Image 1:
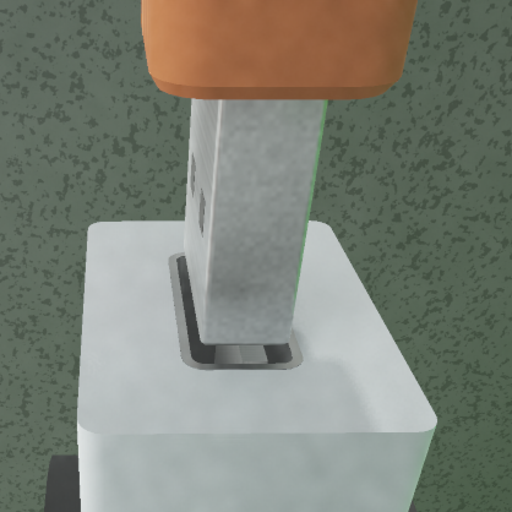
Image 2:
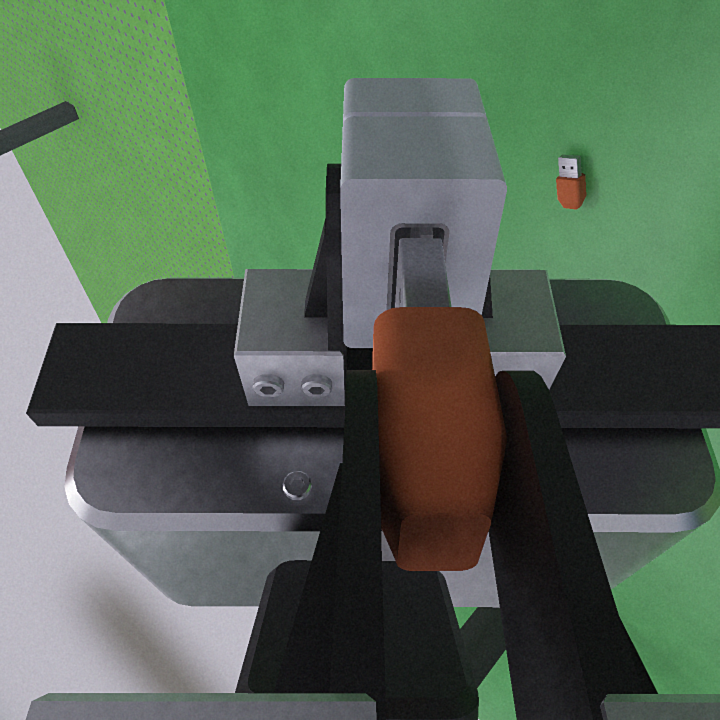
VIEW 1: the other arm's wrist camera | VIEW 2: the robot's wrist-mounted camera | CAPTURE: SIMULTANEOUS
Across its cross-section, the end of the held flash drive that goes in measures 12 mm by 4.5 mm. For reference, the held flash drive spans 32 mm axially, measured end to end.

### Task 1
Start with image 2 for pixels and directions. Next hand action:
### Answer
It's lined up and straight, so slide it straight in.
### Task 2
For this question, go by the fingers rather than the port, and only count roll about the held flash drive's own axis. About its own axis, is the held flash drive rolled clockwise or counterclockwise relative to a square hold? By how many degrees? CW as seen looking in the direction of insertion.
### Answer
0°
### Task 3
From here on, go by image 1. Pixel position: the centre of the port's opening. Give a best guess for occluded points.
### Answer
(228, 304)
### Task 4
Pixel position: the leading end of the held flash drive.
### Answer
(230, 292)
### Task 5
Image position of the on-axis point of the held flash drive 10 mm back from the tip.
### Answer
(249, 104)
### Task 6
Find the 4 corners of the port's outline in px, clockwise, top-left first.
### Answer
(175, 256), (257, 256), (295, 364), (192, 364)
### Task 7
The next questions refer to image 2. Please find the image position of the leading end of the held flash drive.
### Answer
(416, 280)
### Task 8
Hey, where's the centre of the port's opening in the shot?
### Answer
(415, 274)
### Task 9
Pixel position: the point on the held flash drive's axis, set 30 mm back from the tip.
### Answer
(439, 526)
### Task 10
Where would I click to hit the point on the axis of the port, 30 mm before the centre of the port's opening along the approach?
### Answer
(438, 515)
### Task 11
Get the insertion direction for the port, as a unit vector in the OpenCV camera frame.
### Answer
[0.00, -0.74, 0.67]
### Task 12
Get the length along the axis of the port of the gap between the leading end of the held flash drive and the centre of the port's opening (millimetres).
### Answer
0.9 mm
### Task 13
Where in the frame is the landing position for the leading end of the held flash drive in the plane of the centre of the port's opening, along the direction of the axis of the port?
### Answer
(416, 275)
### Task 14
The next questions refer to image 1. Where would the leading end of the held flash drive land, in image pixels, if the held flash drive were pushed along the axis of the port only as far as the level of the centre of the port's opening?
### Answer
(229, 305)
